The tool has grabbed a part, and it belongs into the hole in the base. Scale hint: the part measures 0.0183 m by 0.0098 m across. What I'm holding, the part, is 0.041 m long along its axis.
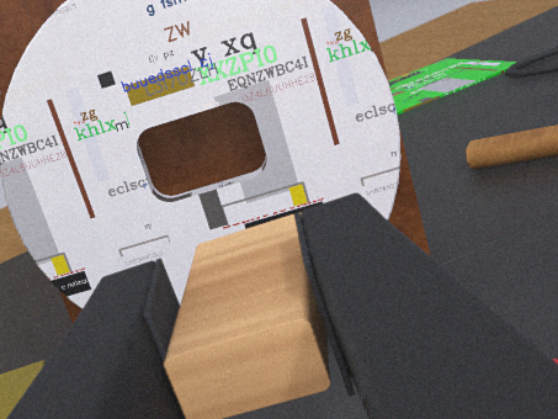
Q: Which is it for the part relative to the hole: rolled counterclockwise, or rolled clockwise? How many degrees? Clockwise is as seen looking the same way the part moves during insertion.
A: 2° counterclockwise
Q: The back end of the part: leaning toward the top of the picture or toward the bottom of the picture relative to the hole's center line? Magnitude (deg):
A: 1° down
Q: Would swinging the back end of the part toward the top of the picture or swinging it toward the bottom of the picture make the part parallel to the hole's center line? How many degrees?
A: 1° up
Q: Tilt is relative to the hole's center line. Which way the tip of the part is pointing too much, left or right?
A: It points too much to the right.
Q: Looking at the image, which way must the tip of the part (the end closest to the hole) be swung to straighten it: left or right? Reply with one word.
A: left
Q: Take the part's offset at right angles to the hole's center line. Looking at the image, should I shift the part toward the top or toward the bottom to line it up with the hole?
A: Shift it toward the top of the image.
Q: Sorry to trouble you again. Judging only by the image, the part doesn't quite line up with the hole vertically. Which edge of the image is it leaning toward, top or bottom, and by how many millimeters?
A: Bottom, 7 mm
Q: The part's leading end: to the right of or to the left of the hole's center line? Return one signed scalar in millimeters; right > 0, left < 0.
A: 10
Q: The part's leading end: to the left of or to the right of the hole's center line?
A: right
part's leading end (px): (258, 256)
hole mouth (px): (201, 153)
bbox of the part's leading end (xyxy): [193, 210, 323, 299]
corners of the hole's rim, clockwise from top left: (130, 133), (249, 96), (271, 172), (156, 207)
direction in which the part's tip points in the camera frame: [0.08, -0.40, 0.91]
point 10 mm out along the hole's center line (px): (199, 165)
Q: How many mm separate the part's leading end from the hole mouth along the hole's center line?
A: Can't tell exactly when looking along the axis: about 31 to 51 mm. A side view would help.
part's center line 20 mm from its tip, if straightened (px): (261, 303)
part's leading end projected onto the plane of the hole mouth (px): (253, 186)
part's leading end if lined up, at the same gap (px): (193, 215)
